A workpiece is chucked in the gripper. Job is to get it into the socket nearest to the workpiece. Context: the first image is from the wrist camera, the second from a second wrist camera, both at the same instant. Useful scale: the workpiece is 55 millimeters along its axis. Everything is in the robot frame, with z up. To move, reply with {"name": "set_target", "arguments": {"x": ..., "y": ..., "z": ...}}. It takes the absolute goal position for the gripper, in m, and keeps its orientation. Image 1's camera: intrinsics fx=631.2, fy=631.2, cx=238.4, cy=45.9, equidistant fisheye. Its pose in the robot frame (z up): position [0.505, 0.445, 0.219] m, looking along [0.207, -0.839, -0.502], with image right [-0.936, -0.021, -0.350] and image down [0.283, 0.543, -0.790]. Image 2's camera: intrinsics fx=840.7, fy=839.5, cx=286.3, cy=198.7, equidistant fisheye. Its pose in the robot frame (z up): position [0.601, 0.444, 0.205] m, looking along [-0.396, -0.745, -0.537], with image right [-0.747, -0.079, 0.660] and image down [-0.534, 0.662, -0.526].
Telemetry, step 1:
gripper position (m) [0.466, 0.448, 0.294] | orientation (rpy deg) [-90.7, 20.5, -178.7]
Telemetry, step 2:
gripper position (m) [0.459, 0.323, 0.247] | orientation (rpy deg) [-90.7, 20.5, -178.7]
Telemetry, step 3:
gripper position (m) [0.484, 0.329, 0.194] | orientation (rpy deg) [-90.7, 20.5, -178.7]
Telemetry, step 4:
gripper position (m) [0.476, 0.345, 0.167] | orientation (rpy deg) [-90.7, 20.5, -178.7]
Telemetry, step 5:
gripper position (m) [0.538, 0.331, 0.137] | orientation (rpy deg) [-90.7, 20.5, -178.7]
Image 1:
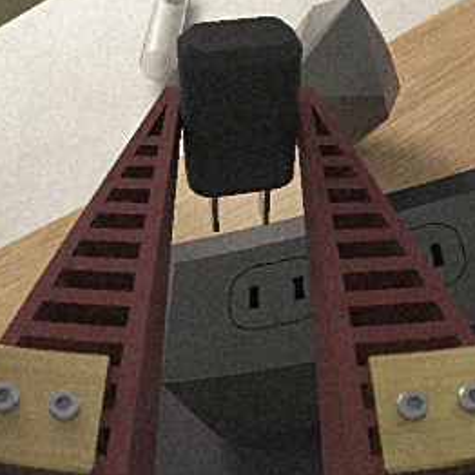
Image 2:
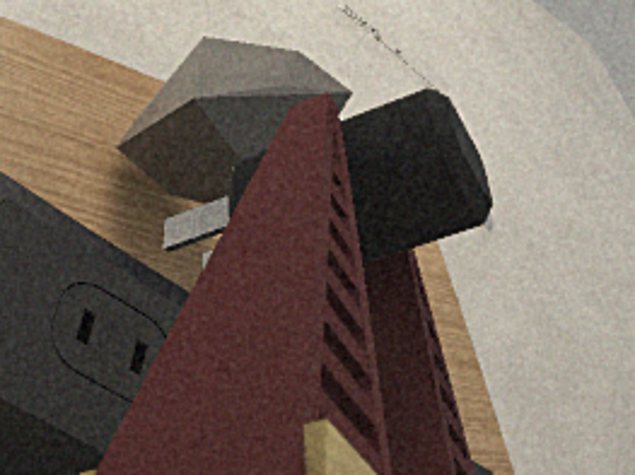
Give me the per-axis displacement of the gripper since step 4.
[0.062, -0.014, -0.030]
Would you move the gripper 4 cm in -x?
{"name": "set_target", "arguments": {"x": 0.498, "y": 0.331, "z": 0.137}}
